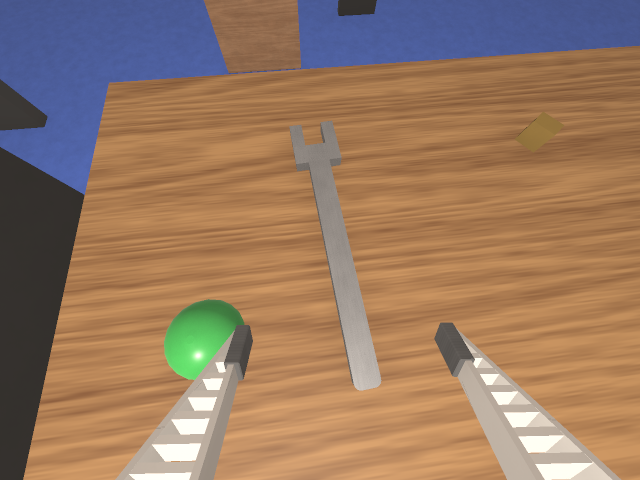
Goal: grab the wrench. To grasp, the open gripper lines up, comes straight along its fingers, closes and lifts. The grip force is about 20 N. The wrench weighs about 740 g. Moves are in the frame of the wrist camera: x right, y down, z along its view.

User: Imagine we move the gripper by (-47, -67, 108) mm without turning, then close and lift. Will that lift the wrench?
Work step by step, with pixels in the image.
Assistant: Open fingertips: (234, 224) and (337, 223)
Their height above the table: 11 mm
Way in: a finger hits the wrench at (339, 236).
Answer: No.

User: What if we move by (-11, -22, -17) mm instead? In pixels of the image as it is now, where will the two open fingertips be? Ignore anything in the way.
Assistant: (218, 300) and (430, 298)

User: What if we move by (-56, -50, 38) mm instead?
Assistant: (187, 242) and (332, 241)

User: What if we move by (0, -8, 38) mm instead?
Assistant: (266, 300) and (411, 299)

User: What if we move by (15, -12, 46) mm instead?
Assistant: (289, 293) and (427, 292)

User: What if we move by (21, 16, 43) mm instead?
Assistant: (296, 333) and (437, 331)

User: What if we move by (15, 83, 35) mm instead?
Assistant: (287, 434) and (434, 430)

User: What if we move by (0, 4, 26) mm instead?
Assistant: (262, 323) and (417, 321)
